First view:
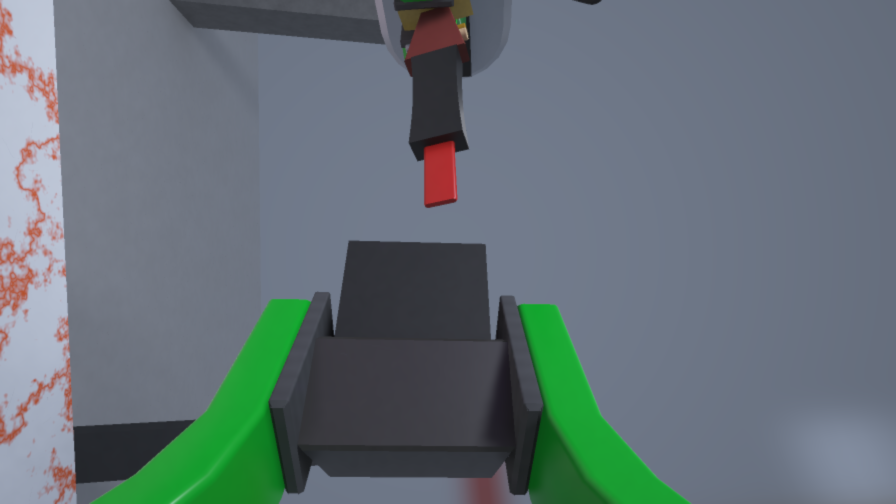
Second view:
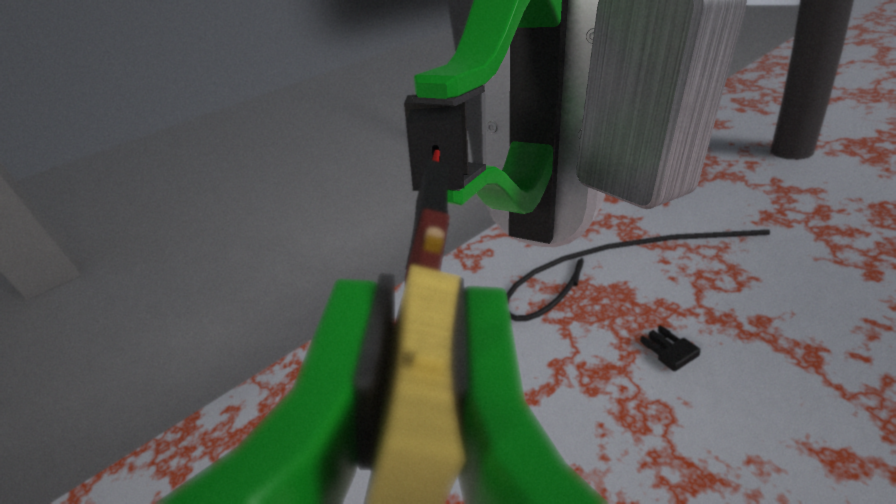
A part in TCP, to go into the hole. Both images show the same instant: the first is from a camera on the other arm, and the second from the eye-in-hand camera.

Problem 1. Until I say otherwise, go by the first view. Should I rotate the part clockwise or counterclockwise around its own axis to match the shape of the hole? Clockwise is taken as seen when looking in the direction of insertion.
counterclockwise
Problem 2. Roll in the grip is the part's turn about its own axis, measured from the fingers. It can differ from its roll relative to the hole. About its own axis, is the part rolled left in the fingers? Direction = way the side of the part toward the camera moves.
yes
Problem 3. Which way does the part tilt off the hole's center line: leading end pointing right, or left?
right
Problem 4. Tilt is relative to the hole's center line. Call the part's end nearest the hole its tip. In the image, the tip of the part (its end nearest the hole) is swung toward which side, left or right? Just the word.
right
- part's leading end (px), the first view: [440, 203]
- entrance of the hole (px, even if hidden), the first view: [418, 269]
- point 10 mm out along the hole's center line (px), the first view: [420, 211]
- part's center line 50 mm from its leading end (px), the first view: [435, 18]
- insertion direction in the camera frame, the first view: [0.00, 0.83, -0.56]
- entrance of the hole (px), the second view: [436, 156]
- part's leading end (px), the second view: [434, 160]
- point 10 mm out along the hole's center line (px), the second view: [434, 171]
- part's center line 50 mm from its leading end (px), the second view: [420, 311]
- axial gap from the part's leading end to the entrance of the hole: 11.4 mm
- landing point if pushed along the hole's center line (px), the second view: [436, 144]
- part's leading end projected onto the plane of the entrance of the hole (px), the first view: [440, 269]
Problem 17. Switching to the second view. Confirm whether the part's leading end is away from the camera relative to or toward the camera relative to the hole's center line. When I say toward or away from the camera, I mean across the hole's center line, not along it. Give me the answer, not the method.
toward
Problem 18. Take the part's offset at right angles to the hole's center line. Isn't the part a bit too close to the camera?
Yes
